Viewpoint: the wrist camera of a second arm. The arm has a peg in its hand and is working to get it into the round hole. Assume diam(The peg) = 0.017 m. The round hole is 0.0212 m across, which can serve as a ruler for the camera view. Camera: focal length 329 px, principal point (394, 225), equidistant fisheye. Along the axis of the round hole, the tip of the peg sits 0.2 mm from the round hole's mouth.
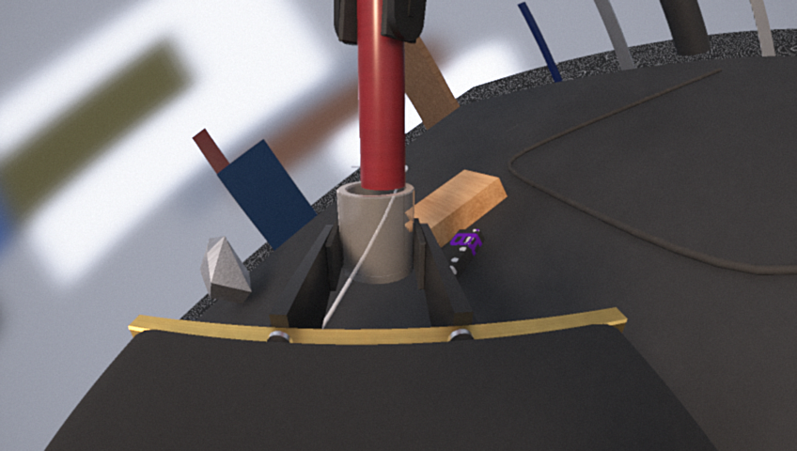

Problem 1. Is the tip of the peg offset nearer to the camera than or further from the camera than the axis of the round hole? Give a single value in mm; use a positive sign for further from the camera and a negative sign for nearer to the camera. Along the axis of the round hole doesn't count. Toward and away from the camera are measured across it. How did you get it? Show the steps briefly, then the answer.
Tip at (383, 185), round hole at (375, 187)
Gap along the axis ≈ 0.2 mm
Pushed straight in, it lands at (383, 185)
Its miss has a component of 2.2 px further from the camera
Scale that way ≈ 0.6 px/mm
Offset = 2.2 / 0.6 = 3.7 mm
Final answer: 3.7
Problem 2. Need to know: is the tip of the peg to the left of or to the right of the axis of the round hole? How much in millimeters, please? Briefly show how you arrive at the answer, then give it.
Tip at (383, 185), round hole at (375, 187)
Gap along the axis ≈ 0.2 mm
Pushed straight in, it lands at (383, 185)
Its miss has a component of 7.7 px to the right
Scale that way ≈ 2.69 px/mm
Offset = 7.7 / 2.69 = 2.9 mm
Final answer: 2.9 mm right
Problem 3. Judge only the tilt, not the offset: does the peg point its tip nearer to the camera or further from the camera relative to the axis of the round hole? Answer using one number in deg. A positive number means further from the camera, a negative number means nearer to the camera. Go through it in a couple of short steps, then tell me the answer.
Tip at (383, 185)
50 mm back along its center line: (381, 51)
If it were straight, that would be at (381, 51)
The difference has a component of 0.0 px further from the camera
At about 0.5 px/mm, that's 0.0 / 0.5 = 0.0 mm
Its back end leans asin(0.0 / 50) = 0° that way
Final answer: 0
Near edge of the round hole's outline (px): (375, 194)
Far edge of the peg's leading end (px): (382, 180)
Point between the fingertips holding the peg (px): (377, 41)
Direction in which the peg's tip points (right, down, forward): [0.01, 0.94, 0.34]
